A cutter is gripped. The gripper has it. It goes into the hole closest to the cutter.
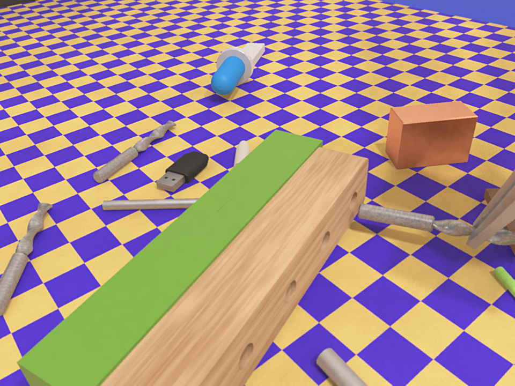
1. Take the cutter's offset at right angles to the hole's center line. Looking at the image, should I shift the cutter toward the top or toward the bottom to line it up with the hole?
Shift it toward the top of the image.
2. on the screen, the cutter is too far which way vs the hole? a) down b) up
a
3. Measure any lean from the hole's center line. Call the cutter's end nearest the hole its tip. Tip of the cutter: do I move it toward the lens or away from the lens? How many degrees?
Away from the lens, 6°
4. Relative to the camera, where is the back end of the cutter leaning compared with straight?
Away from the camera
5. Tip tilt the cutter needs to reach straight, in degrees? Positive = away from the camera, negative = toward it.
+6°
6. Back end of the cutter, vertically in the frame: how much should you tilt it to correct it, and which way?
6°, down
